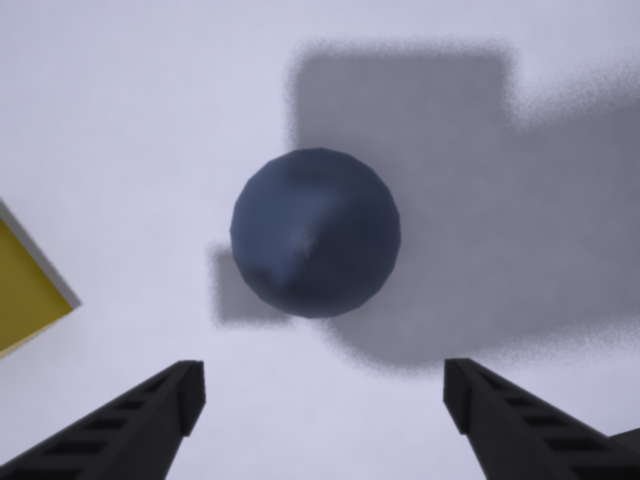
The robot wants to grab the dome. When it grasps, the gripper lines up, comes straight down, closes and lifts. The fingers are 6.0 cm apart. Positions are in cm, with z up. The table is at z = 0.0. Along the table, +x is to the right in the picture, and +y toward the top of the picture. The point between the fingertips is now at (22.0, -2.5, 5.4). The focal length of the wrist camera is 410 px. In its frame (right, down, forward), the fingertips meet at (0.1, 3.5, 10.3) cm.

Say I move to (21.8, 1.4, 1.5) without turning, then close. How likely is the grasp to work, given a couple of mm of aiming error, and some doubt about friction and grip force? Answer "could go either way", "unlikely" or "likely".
could go either way

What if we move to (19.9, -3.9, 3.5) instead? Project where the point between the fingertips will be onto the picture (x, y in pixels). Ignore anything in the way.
(254, 389)

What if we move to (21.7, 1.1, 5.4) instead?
(311, 240)
